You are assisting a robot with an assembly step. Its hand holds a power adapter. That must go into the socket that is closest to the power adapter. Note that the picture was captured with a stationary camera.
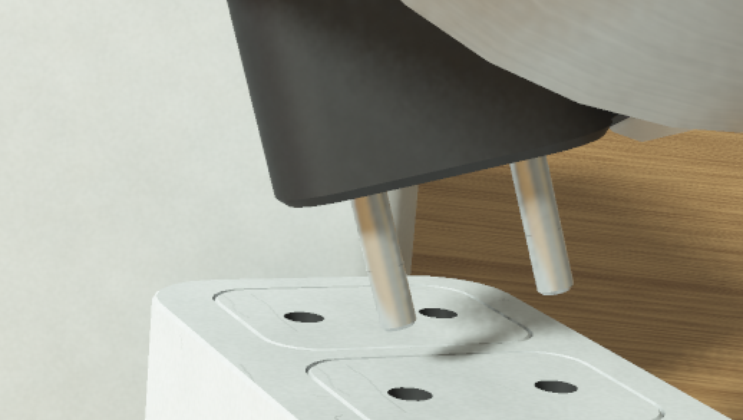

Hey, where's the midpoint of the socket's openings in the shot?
[484, 390]
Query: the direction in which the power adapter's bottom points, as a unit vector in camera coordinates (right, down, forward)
[0.21, 0.96, 0.20]
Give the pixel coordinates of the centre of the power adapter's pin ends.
[478, 309]
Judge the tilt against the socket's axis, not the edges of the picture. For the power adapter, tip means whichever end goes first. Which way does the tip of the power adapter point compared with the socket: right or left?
Right
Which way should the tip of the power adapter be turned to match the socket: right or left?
Left
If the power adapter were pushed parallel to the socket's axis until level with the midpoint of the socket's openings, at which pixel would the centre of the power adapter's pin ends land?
[471, 377]
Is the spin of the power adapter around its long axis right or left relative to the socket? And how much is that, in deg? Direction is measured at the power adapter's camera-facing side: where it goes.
left, 23 deg
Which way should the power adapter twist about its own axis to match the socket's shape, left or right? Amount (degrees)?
right, 23 deg
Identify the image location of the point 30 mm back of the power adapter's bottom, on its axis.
[421, 60]
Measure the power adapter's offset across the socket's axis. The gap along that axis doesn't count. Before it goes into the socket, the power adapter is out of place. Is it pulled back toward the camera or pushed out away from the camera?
Pushed out
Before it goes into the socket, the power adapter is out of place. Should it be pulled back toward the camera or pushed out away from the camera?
Pulled back
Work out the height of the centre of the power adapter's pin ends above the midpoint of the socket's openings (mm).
8 mm
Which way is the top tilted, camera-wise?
Away from the camera.
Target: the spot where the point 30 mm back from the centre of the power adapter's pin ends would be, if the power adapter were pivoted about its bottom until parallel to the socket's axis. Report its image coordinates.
[502, 56]
